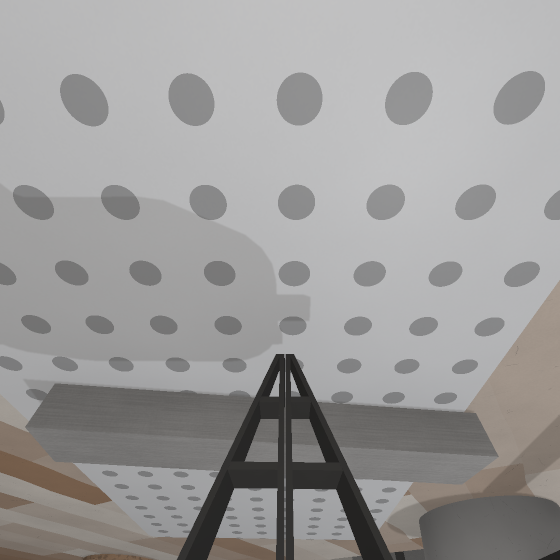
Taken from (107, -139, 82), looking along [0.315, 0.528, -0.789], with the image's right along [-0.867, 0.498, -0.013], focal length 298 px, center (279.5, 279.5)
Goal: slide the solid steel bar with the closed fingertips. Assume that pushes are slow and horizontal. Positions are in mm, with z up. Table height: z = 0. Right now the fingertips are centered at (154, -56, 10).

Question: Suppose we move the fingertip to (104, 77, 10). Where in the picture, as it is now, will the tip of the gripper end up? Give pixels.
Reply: (474, 460)

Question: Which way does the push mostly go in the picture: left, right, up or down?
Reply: right

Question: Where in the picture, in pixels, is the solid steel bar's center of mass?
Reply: (269, 436)

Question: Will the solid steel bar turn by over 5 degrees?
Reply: Yes.

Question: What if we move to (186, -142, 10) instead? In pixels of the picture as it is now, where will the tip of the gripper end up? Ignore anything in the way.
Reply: (26, 220)

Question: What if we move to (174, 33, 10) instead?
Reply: (332, 456)

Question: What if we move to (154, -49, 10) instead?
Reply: (292, 368)

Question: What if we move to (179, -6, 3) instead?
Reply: (289, 416)
